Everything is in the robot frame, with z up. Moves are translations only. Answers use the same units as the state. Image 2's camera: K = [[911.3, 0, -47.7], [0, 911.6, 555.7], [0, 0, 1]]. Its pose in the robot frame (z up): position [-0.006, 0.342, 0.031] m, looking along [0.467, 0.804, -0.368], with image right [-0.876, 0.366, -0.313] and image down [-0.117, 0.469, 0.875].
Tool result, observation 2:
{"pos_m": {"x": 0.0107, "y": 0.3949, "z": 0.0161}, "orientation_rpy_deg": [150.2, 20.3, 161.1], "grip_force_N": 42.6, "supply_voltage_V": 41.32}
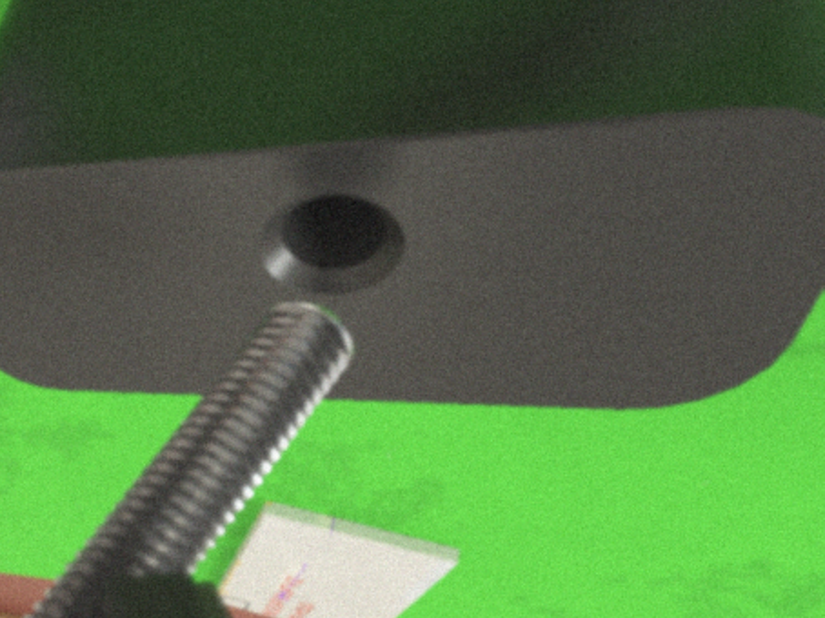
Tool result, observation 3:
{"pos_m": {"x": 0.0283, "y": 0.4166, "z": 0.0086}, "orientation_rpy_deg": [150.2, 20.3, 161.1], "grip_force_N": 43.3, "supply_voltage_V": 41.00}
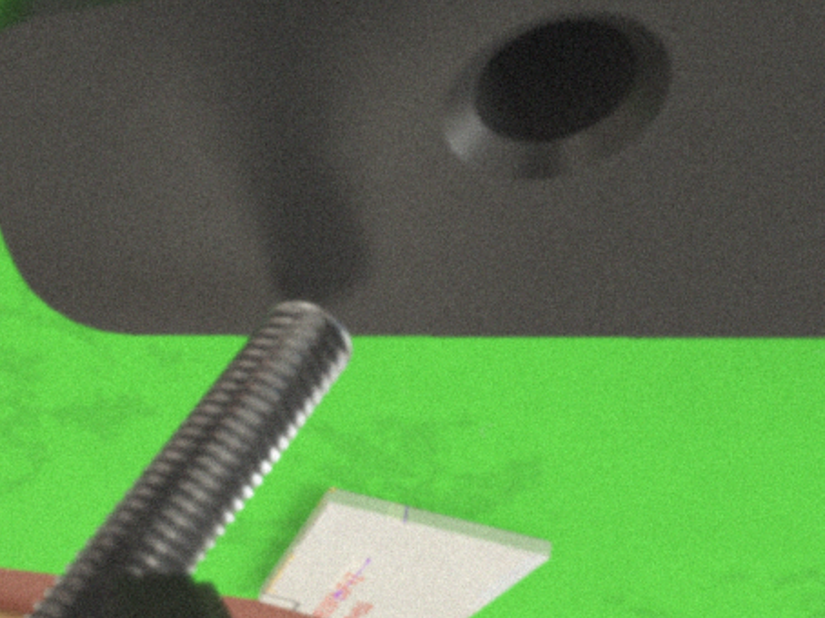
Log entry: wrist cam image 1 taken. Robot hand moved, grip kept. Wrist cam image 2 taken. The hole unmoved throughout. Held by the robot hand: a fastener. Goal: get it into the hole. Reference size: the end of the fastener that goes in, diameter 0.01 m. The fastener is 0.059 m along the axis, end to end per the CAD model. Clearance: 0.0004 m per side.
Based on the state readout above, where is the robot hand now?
{"x": 0.0283, "y": 0.4166, "z": 0.0086}

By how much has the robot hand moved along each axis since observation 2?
{"x": 0.0176, "y": 0.0217, "z": -0.0075}
